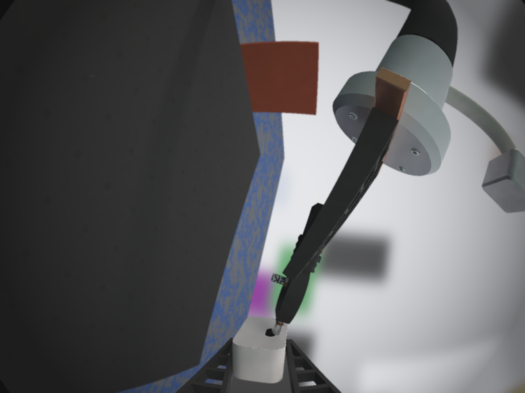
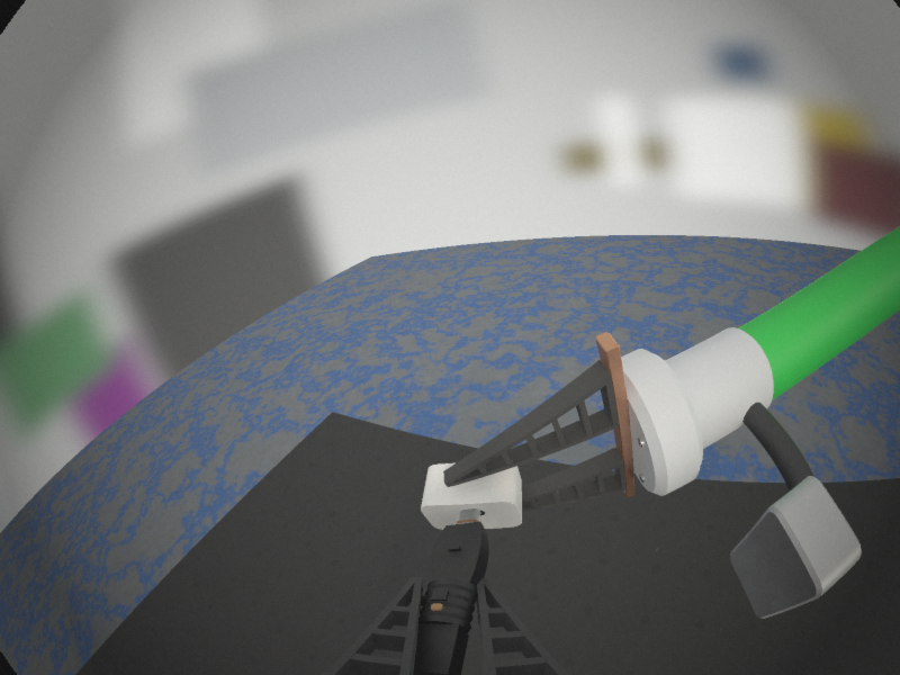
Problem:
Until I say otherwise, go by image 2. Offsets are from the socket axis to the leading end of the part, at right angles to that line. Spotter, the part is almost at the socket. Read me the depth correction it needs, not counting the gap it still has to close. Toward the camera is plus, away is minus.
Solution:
-3 mm

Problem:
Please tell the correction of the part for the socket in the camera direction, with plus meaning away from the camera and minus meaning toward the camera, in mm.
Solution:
+3 mm

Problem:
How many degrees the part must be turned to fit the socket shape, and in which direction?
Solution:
8° clockwise

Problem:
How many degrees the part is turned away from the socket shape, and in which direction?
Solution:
8° counterclockwise

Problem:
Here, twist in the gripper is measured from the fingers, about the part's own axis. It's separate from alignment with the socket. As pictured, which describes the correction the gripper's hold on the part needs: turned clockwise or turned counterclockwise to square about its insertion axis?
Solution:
It needs to be turned clockwise.

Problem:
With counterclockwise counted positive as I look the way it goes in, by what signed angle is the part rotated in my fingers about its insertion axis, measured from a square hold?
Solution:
23°

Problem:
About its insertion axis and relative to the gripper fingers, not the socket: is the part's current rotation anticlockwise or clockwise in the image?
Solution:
anticlockwise

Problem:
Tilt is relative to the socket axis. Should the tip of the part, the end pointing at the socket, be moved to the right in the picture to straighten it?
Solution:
No

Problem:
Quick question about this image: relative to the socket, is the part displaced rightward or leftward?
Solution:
It's displaced leftward.

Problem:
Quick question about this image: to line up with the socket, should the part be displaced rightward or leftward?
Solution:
It should be displaced rightward.

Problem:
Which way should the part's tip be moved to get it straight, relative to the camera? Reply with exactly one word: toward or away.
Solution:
toward

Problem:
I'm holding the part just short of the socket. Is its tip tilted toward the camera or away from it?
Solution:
Away from the camera.
